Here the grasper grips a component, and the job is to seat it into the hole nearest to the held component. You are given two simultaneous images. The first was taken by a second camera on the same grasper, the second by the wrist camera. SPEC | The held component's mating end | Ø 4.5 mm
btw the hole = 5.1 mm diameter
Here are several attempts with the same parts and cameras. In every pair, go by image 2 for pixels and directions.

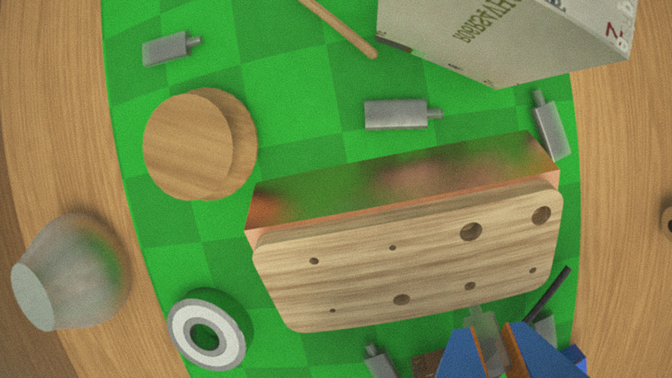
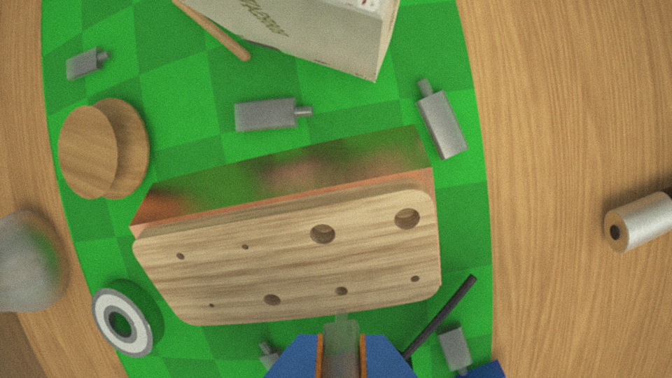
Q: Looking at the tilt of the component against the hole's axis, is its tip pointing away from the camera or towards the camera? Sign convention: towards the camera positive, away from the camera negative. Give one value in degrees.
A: 0
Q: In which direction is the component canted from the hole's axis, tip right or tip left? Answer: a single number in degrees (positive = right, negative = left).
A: 0
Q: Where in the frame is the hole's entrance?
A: (341, 291)

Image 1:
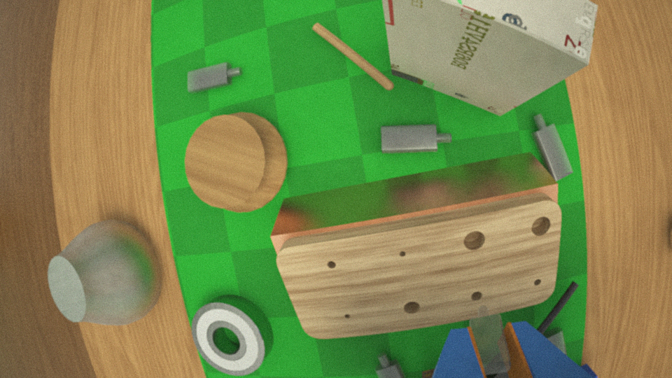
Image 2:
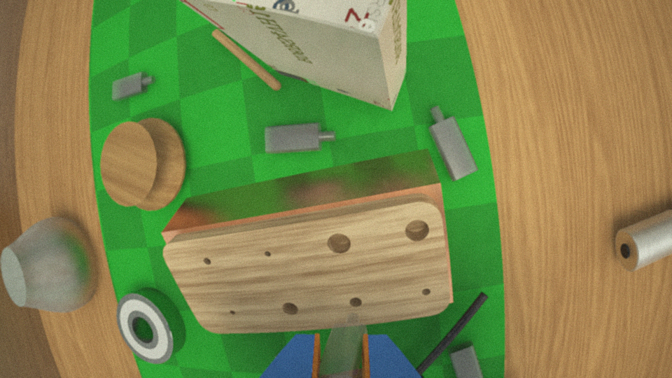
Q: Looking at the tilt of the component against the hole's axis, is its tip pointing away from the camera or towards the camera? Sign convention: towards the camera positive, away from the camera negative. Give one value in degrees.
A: -1
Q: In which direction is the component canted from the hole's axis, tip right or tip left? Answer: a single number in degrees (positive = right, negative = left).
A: 6
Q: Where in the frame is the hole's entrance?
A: (355, 302)

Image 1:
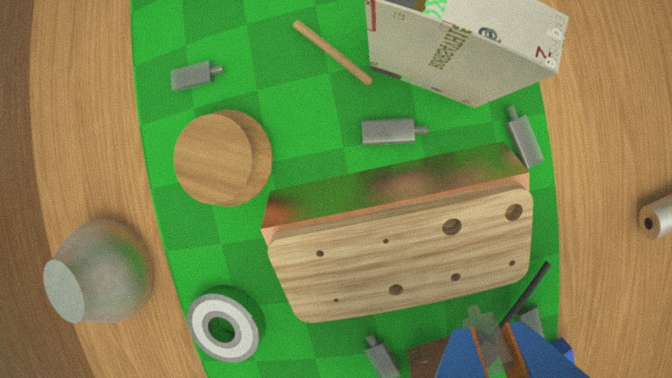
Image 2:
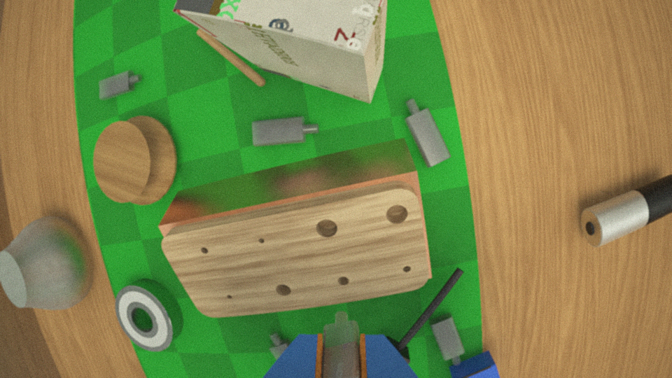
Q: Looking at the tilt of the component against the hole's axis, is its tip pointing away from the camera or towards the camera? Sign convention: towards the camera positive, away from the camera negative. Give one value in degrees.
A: -2
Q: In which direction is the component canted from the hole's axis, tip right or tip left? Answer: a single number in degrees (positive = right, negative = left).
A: -1
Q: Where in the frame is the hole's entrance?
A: (343, 281)
